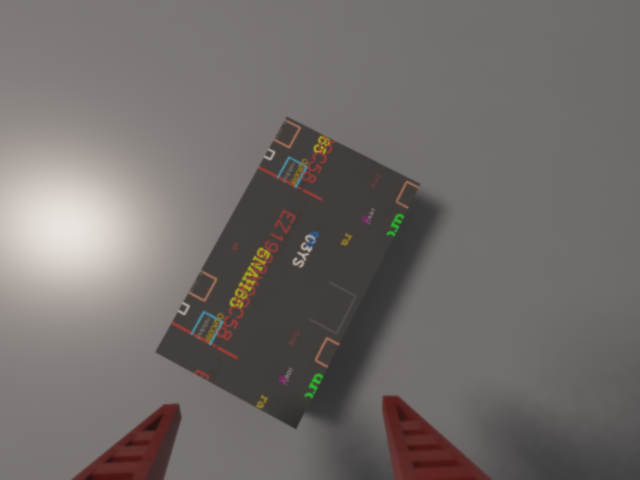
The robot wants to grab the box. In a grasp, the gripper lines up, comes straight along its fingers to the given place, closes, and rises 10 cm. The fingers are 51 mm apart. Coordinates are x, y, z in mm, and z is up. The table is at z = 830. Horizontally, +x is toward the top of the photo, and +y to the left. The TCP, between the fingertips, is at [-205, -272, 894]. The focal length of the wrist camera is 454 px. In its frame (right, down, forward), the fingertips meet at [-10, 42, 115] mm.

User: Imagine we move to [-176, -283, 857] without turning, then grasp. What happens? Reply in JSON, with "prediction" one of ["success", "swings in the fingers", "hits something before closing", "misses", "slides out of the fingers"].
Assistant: {"prediction": "misses"}

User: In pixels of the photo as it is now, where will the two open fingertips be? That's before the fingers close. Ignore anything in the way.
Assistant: [247, 297] and [396, 291]

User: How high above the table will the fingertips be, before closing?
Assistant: 27 mm
